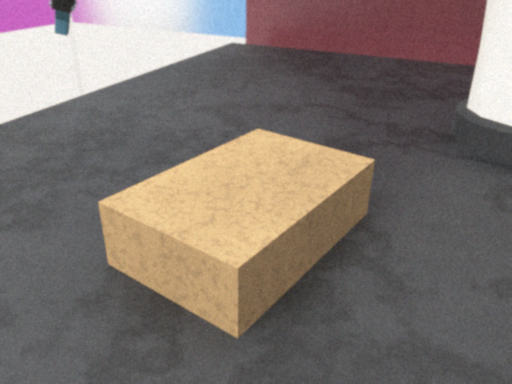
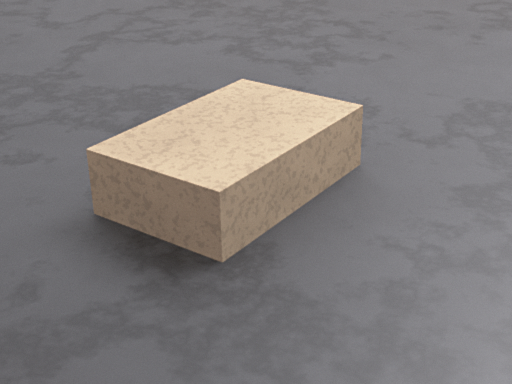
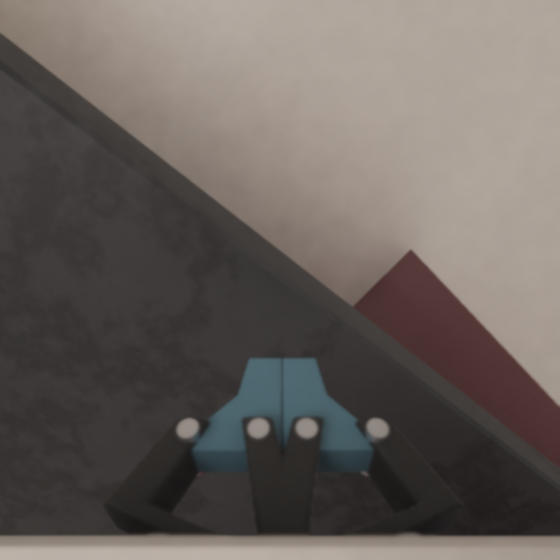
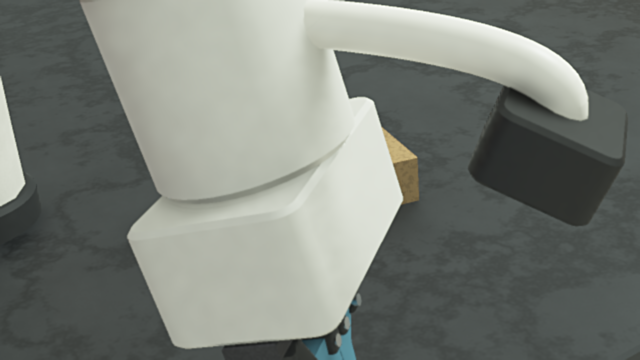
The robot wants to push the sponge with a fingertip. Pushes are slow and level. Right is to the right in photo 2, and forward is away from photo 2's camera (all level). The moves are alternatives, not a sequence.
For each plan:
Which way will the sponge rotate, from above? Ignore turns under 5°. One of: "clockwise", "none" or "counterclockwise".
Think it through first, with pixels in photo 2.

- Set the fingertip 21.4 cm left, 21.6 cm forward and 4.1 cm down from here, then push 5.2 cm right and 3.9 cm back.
Center of mass: (233, 157)
Path: (94, 153) to (207, 192)
Looking along the push, its line passes 2.9 cm right of the center of mass.
Pushing on the right turns it counterclockwise.
Answer: counterclockwise

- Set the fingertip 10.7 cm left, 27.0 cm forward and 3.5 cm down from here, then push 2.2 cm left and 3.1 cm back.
Center of mass: (233, 157)
Path: (329, 95) to (286, 118)
Looking along the push, its line passes 0.1 cm right of the center of mass.
That leaves almost no lever to turn it.
Answer: none
